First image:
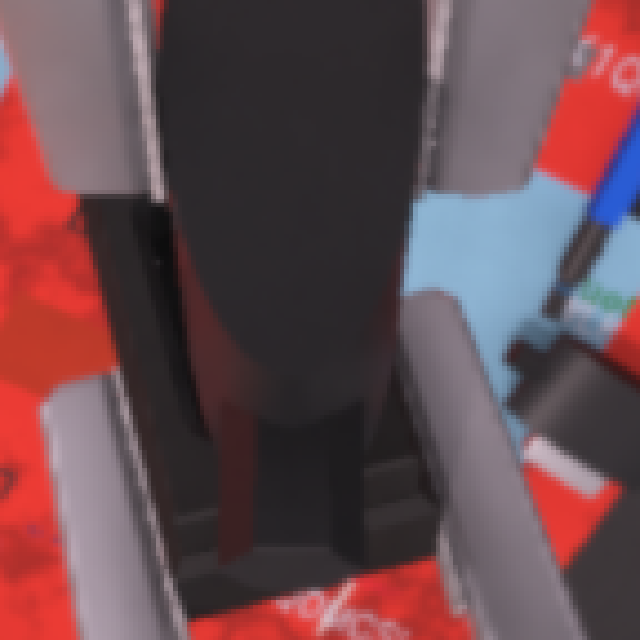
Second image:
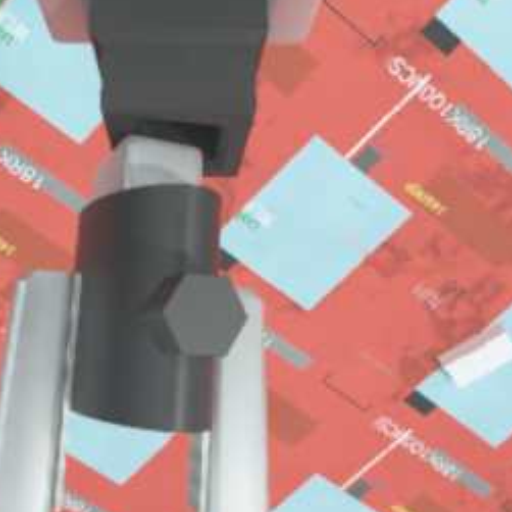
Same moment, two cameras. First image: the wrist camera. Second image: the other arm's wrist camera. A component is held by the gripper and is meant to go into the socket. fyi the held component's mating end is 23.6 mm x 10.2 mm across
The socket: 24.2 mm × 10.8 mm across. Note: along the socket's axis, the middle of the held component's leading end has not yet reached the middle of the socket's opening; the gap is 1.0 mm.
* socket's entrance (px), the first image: (241,294)
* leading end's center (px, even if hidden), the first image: (291,265)
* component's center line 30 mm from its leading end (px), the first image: (293,28)
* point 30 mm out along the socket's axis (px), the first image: (208,92)
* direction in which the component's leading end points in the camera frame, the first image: [0.04, 0.46, 0.89]
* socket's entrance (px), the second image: (178,149)
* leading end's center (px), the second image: (147,158)
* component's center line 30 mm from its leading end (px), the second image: (130,405)
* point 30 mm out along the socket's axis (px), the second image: (177,397)
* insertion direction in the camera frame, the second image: [0.01, -0.94, 0.35]
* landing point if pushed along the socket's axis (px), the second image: (147,151)
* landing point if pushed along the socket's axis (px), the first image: (292,271)
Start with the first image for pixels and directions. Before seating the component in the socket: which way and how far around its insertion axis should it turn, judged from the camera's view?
counterclockwise 15°
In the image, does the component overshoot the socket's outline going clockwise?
Yes.
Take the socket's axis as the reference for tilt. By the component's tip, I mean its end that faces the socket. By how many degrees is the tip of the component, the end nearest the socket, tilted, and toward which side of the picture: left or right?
3° to the left
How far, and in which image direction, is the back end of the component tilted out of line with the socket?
3° to the right
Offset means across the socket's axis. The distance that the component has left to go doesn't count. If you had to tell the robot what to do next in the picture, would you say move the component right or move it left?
I'd say move it left.
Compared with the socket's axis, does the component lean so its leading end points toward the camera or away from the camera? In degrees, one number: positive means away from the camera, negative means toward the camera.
-3
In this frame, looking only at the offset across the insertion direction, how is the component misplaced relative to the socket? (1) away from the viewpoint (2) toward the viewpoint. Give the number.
1
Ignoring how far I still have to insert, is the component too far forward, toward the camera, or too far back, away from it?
It's too far back.
